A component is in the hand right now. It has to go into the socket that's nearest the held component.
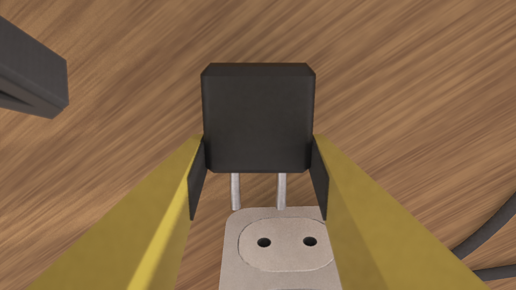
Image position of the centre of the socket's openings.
[287, 241]
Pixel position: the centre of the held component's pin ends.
[258, 208]
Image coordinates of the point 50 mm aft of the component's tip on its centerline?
[258, 91]
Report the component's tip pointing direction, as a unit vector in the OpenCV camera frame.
[0.00, 0.93, 0.37]
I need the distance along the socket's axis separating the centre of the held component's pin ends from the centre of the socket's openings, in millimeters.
11.4 mm
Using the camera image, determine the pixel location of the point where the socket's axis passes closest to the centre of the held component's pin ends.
[287, 220]
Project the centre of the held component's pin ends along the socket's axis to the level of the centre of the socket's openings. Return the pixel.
[258, 229]
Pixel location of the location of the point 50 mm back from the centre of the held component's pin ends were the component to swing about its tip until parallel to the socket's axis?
[254, 96]
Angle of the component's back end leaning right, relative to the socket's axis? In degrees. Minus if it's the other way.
+1.5
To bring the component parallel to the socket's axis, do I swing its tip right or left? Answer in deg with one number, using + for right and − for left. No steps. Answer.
+1.5
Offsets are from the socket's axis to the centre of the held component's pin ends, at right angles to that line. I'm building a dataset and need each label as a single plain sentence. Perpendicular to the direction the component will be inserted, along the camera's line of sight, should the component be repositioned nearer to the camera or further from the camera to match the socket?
It should be repositioned nearer to the camera.
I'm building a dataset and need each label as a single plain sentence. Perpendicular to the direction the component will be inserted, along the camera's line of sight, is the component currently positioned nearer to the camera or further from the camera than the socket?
It is positioned further from the camera.
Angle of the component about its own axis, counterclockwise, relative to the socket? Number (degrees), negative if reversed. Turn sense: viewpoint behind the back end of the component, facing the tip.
0.0
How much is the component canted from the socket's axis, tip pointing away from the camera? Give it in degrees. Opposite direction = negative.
-6.9
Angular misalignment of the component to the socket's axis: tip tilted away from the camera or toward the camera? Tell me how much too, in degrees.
toward, 6.9 deg
